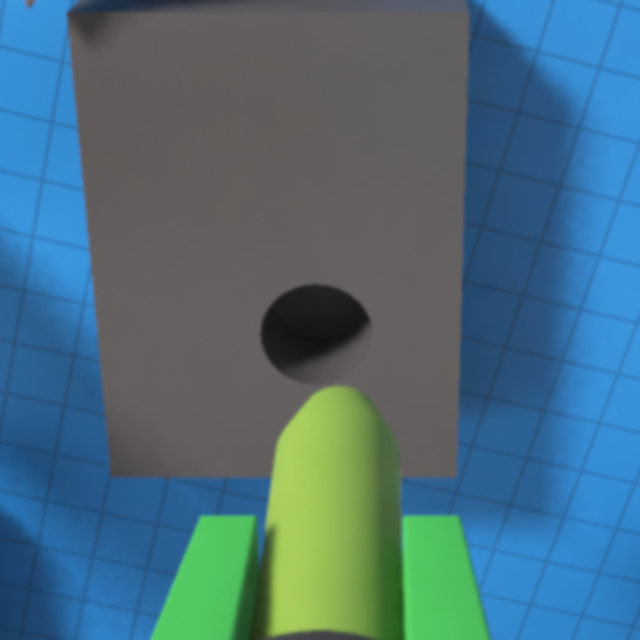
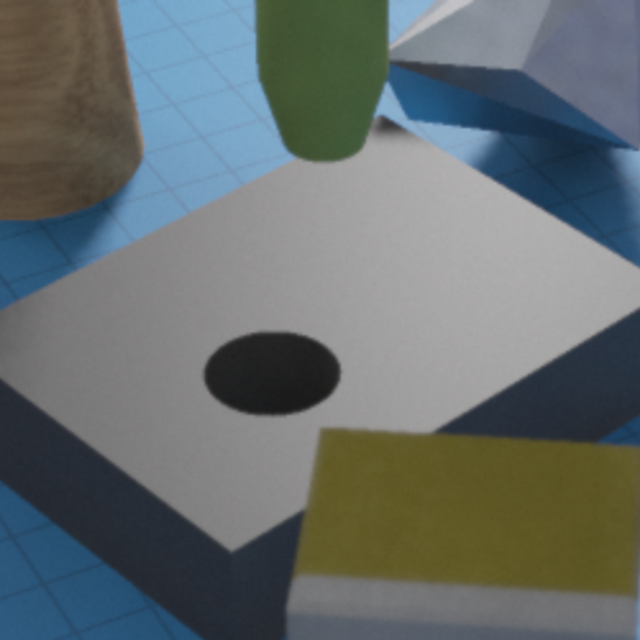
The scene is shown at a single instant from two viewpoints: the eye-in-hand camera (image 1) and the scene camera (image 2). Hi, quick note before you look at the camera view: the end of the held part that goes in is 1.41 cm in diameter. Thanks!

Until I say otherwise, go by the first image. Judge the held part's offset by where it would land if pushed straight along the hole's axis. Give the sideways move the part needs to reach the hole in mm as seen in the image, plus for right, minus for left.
-3.9 mm
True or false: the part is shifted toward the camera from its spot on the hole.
True
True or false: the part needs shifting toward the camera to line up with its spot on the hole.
False
